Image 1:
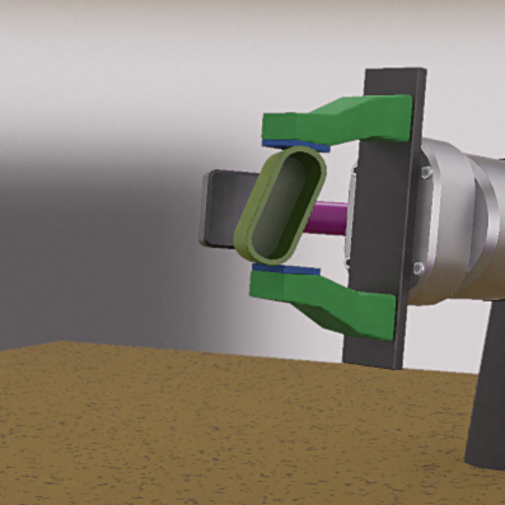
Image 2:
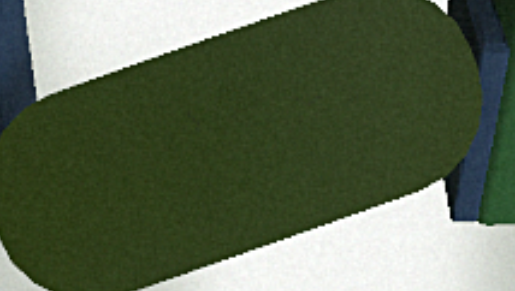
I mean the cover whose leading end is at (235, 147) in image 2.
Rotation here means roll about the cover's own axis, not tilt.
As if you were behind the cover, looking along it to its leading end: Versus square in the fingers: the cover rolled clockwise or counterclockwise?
Counterclockwise
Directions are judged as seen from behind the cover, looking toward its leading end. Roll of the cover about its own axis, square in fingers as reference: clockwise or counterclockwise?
Counterclockwise
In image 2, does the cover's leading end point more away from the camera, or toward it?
Away
